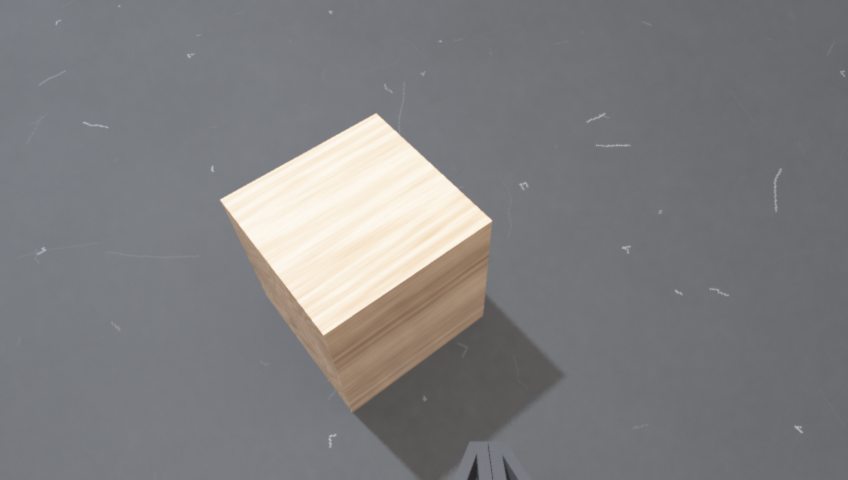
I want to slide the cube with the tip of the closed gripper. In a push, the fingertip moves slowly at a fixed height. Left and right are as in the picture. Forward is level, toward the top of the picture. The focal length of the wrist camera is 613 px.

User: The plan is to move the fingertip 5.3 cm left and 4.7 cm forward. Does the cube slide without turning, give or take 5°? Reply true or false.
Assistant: false

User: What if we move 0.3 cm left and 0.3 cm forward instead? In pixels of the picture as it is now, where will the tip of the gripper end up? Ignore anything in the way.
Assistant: [474, 439]

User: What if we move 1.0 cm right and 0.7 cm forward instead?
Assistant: [523, 423]
